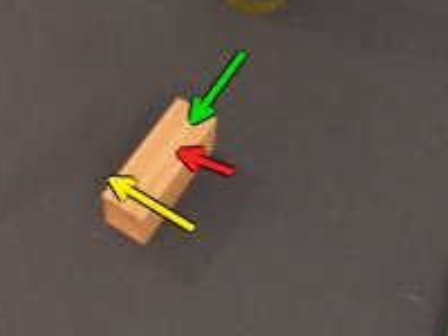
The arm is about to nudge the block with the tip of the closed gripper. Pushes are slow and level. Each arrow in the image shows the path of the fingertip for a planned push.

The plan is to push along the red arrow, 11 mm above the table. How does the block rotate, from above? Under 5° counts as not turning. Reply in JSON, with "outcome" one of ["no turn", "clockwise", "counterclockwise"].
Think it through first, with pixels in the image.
The push goes from [230, 171] to [181, 153].
In the image, it goes mostly left.
The center of mass is at [161, 170].
The push's line passes above the center of mass.
Pushing left, above the center of mass, turns it counterclockwise.
Answer: {"outcome": "counterclockwise"}
